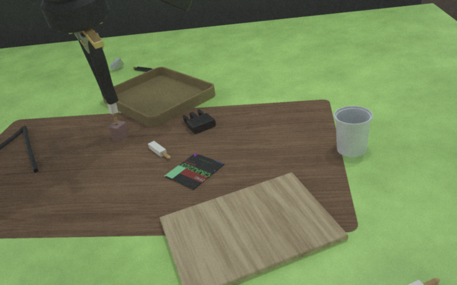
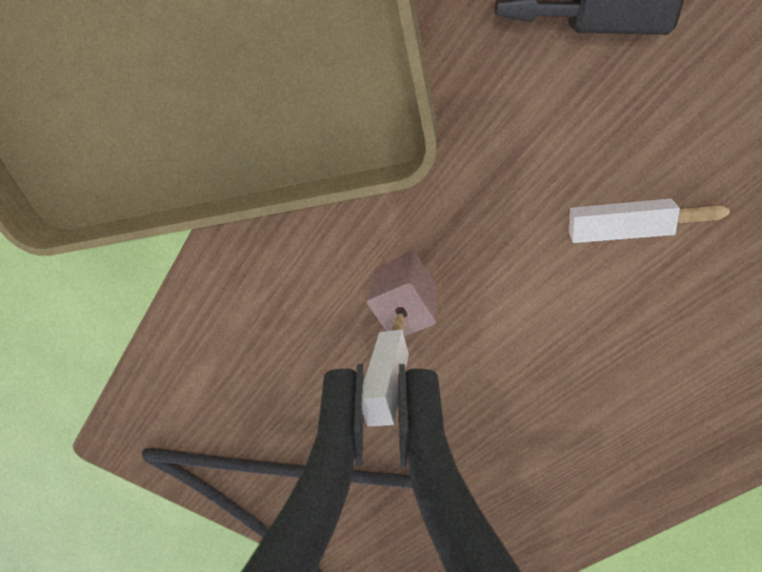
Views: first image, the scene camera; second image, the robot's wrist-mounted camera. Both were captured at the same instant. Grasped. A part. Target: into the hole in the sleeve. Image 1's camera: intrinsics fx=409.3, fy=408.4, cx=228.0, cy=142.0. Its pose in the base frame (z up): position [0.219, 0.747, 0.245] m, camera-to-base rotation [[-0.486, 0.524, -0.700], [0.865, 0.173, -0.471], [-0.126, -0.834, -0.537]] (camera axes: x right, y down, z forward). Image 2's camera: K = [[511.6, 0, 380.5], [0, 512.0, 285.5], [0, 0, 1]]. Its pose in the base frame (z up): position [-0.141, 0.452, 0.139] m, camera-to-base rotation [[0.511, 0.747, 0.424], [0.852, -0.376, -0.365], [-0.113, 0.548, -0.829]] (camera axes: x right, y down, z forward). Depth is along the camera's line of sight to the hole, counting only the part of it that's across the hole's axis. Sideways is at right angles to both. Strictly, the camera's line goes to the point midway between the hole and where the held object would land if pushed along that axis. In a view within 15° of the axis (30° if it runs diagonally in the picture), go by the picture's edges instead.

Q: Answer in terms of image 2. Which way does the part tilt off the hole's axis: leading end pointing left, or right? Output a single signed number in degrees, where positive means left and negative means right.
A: -4
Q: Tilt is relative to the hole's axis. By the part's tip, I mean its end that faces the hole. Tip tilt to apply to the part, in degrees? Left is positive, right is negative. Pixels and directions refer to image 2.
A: +4°
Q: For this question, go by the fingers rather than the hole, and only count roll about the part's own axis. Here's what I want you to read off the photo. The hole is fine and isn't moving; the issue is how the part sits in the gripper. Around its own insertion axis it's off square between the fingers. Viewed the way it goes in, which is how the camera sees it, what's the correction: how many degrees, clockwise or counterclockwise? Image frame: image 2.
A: 14 degrees clockwise
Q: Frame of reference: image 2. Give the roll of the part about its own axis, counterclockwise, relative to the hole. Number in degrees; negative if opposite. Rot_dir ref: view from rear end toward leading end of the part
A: -16
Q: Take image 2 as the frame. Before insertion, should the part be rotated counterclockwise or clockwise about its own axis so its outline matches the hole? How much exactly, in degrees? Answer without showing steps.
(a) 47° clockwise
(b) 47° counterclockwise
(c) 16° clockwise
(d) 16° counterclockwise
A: d
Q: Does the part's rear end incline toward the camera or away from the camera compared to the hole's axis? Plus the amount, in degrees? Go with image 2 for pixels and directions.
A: toward, 4°
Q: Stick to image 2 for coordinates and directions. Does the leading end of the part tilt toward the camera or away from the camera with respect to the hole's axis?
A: away
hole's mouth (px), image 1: (116, 124)
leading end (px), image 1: (116, 123)
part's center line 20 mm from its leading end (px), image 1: (112, 107)
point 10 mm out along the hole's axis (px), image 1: (114, 117)
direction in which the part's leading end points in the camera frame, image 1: [0.09, 0.88, 0.46]
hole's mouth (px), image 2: (401, 312)
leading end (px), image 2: (401, 316)
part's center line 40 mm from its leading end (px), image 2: (376, 411)
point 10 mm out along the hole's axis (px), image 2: (398, 333)
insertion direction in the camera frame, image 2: [0.11, -0.55, 0.83]
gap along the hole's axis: 1.9 mm
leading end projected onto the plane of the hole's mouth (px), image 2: (401, 312)
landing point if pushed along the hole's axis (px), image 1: (116, 124)
